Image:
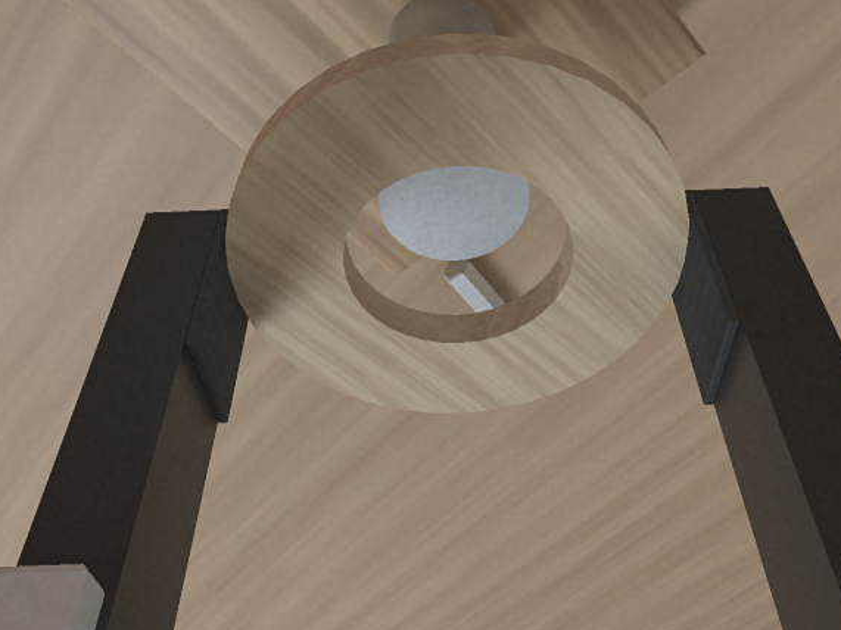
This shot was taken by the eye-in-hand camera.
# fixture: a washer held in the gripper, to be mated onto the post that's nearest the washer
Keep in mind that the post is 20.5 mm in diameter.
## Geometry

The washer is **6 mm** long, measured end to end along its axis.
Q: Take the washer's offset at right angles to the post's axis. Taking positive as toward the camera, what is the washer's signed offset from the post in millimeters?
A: -5.0 mm

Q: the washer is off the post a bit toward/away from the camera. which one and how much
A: away, 5.0 mm

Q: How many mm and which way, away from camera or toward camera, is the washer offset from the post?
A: 5.0 mm away from the camera.
